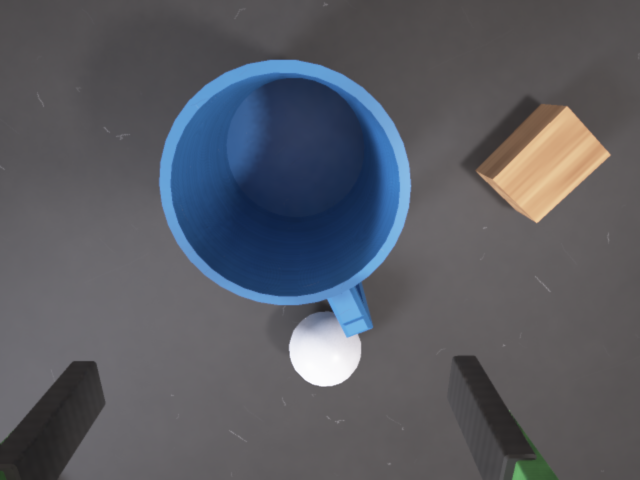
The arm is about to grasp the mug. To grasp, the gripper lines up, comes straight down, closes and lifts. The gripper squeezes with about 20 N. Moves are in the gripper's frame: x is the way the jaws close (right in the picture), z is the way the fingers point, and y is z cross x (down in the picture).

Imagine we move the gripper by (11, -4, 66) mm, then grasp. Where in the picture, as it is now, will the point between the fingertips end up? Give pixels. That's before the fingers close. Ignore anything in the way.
(314, 268)

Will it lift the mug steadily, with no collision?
Yes.
